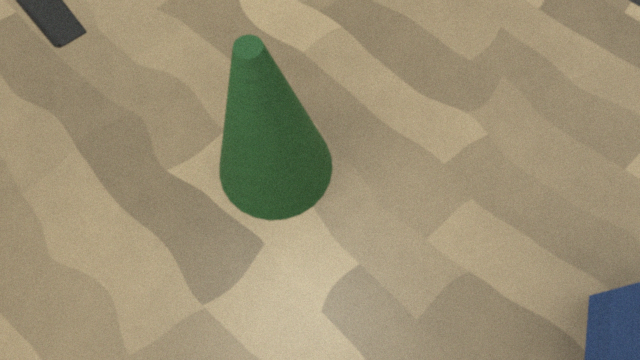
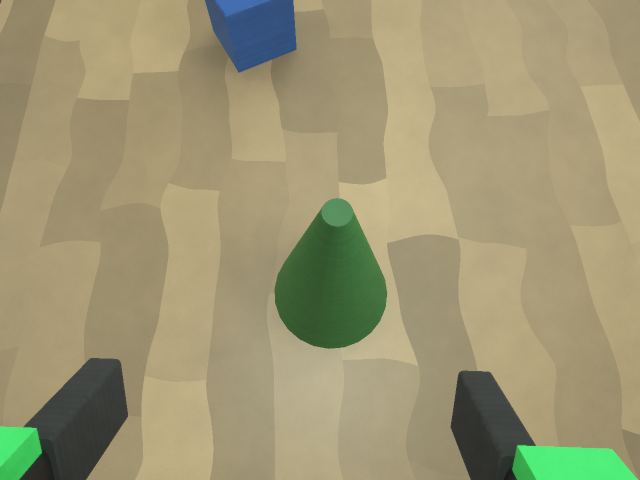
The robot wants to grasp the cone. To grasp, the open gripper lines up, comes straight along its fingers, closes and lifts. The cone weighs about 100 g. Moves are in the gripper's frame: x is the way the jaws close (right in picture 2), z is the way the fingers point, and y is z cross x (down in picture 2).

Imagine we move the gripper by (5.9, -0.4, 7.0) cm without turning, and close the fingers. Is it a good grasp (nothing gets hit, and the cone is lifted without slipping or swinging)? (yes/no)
no

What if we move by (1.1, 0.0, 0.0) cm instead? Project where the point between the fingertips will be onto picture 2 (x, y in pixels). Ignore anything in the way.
(324, 395)
